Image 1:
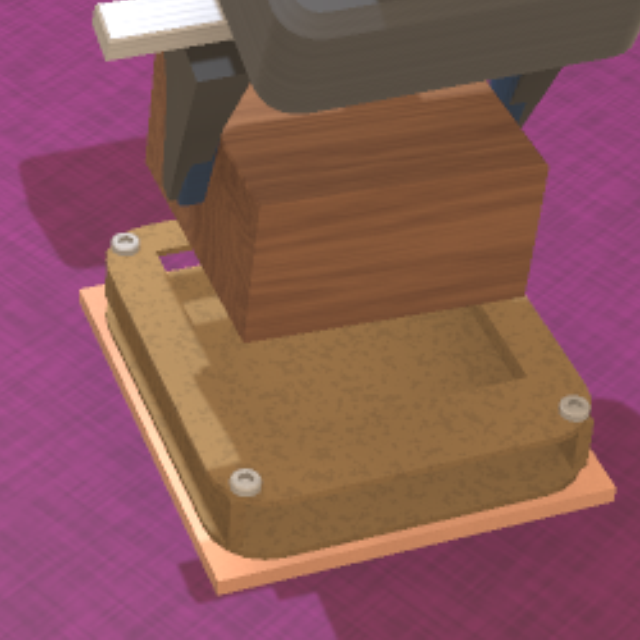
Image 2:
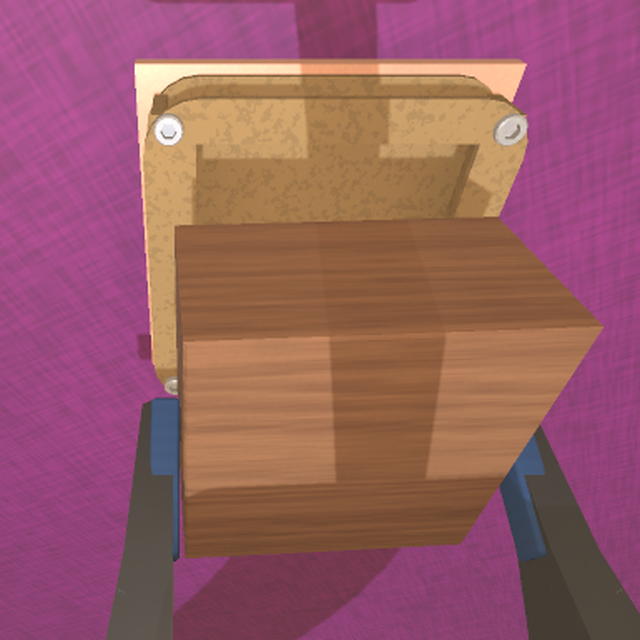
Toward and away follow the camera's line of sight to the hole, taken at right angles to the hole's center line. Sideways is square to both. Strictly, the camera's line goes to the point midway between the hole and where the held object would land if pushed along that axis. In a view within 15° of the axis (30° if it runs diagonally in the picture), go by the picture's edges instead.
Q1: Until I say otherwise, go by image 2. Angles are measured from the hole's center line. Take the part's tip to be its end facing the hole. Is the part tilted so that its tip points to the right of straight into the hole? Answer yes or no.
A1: no
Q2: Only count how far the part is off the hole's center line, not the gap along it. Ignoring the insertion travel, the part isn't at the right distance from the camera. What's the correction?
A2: Bring it closer to the camera.
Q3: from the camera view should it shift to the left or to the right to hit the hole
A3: to the right
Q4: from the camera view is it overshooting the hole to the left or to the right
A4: to the left
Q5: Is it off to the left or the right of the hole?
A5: left
